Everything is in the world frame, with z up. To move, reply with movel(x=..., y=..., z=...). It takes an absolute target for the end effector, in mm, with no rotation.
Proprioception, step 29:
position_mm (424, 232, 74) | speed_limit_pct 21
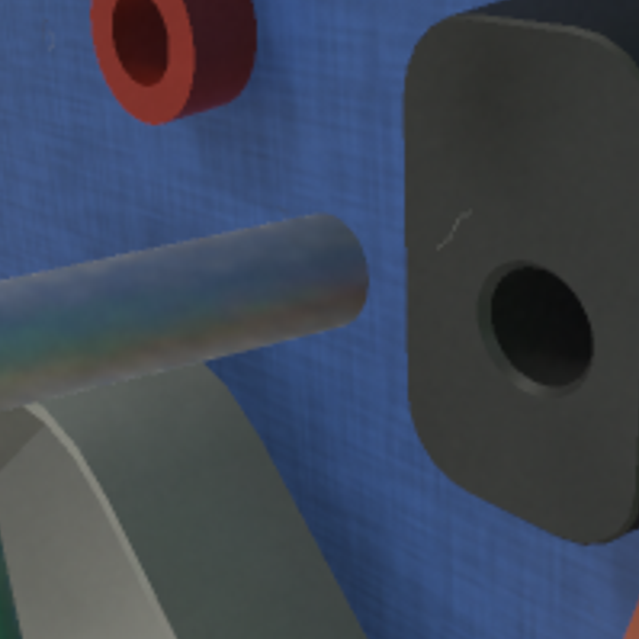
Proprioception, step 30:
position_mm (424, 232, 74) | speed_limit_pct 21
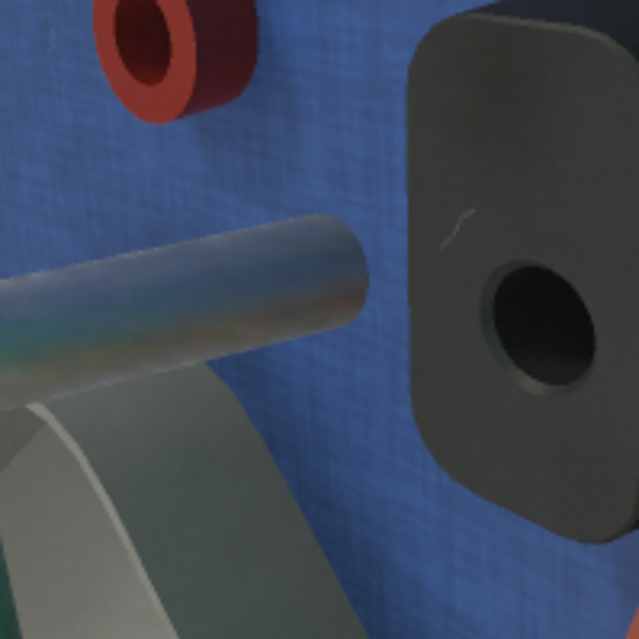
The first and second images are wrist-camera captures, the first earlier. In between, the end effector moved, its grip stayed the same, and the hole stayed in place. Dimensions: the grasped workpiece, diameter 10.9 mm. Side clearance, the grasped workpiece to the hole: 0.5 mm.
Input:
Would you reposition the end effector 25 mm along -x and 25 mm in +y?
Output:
movel(x=399, y=257, z=74)

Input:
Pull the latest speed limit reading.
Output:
21%
